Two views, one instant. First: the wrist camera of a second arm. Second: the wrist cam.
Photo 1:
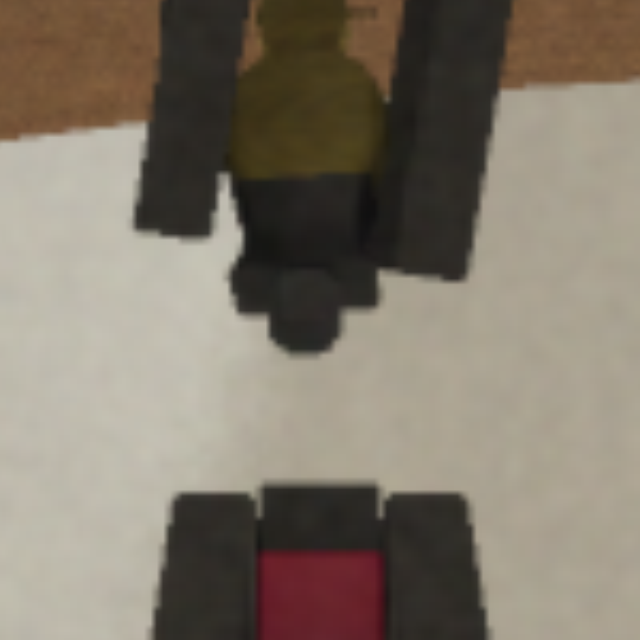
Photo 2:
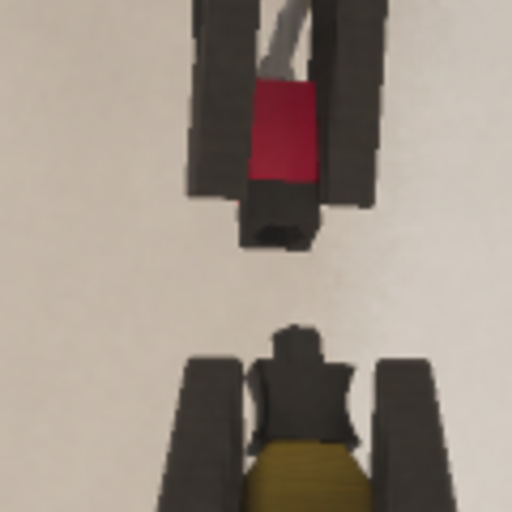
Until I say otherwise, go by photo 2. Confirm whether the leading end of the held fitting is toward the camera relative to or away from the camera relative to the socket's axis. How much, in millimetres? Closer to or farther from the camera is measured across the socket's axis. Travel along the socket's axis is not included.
Toward, 3.7 mm

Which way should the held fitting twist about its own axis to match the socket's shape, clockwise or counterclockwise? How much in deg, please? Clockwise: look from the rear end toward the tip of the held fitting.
Can't tell exactly from this view: probably between 7.0° clockwise and 28.0° counterclockwise. I'd look again from closer, or from another side.

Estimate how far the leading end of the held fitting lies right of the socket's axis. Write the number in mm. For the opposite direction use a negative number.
2.1

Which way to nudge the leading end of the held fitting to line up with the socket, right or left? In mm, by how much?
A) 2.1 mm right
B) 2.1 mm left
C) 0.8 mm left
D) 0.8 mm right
B
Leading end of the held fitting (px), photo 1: [305, 337]
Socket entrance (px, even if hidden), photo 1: [320, 512]
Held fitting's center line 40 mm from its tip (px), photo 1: [303, 29]
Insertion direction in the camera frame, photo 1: [0.00, 0.88, -0.47]
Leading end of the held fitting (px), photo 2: [297, 334]
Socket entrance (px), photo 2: [279, 236]
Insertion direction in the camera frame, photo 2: [-0.03, -0.97, 0.26]
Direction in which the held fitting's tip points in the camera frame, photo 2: [-0.05, -0.95, 0.32]
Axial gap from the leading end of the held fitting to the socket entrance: 16.4 mm
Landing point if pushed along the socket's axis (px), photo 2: [293, 224]
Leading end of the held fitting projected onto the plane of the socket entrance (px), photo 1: [304, 488]
